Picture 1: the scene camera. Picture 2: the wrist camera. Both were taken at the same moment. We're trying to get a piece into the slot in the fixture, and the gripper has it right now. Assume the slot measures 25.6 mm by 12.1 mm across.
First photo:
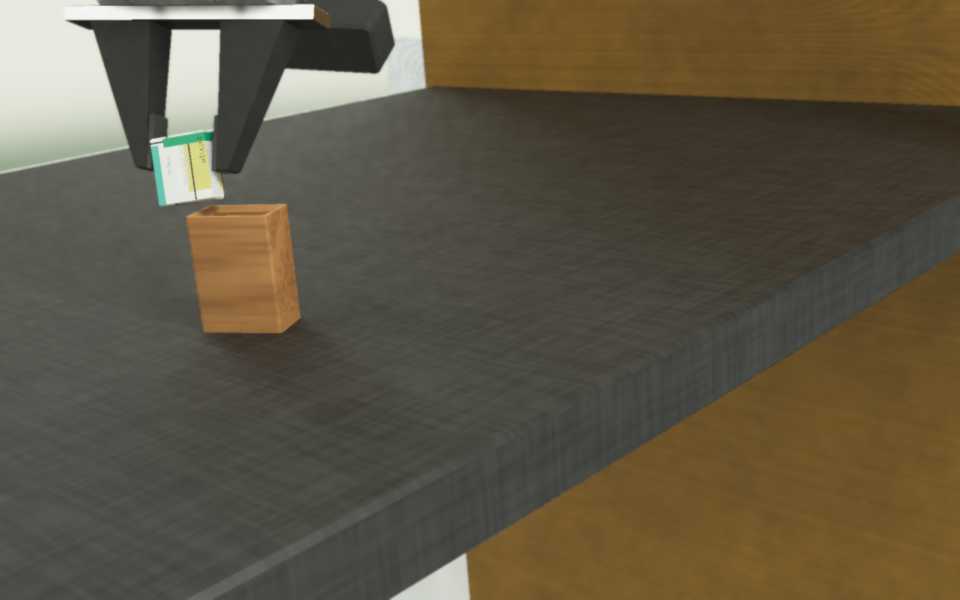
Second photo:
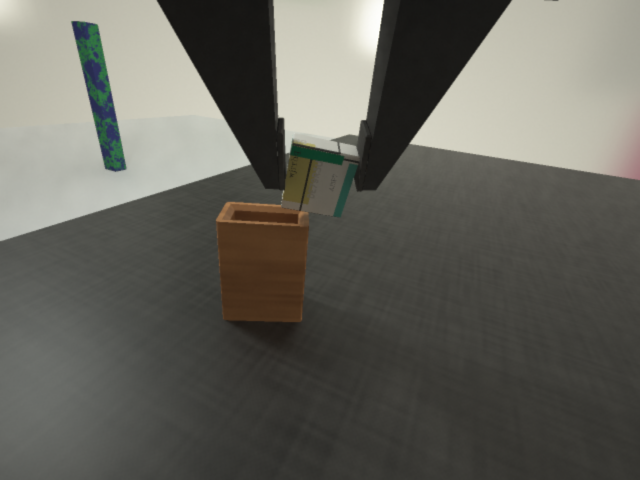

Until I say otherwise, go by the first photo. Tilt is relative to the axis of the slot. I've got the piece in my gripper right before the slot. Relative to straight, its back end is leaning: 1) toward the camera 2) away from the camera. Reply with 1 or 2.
2

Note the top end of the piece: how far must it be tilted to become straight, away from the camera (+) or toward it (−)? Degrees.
-15°

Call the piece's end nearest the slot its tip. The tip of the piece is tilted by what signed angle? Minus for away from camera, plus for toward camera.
+15°

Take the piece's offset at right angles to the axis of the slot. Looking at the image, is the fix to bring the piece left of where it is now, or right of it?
The fix is to bring it right.

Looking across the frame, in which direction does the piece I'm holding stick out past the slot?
To the left.

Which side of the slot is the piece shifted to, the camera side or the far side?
The far side, 7 mm.

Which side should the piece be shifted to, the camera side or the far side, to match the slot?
The camera side, 7 mm.
